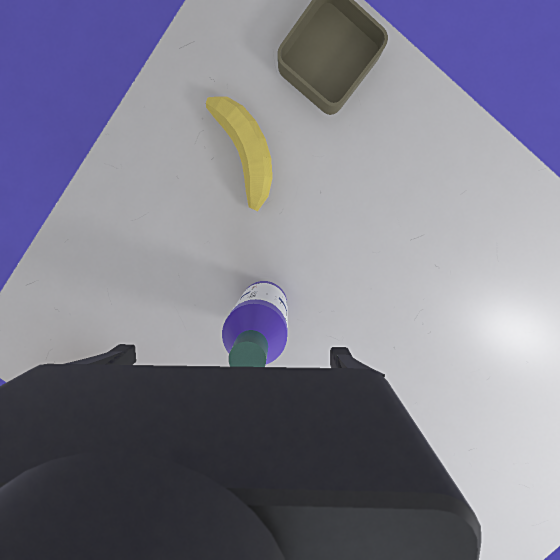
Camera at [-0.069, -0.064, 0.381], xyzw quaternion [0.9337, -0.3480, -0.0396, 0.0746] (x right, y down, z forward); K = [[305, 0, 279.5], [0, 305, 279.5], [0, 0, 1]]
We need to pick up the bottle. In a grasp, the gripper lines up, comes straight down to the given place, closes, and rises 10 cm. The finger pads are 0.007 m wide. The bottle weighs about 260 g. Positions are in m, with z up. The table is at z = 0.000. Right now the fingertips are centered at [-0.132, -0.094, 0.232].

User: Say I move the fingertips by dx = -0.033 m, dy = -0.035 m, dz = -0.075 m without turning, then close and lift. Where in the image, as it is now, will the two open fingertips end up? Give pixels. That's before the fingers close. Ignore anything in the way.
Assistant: [184, 373] and [312, 375]

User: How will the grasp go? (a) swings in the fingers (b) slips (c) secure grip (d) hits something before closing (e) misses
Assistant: b

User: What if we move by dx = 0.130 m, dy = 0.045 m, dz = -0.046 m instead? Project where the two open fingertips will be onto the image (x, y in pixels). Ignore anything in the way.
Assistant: [270, 136] and [439, 136]

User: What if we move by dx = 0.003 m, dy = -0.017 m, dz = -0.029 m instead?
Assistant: [182, 352] and [344, 354]

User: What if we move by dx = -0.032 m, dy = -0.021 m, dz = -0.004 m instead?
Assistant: [126, 412] and [307, 416]
